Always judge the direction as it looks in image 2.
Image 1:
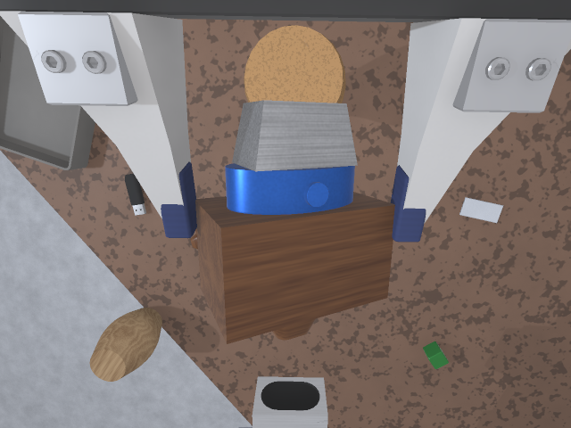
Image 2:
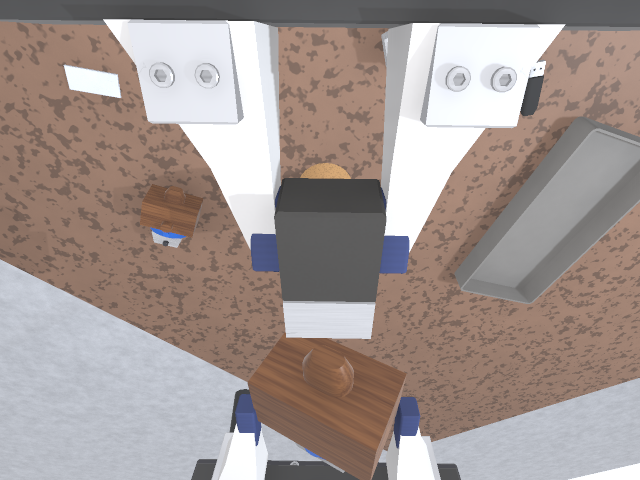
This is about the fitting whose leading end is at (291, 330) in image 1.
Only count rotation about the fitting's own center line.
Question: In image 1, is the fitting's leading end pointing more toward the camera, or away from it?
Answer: Away
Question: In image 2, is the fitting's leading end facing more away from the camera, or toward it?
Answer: Toward
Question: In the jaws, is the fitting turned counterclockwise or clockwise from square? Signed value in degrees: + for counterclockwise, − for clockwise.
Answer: -26.9
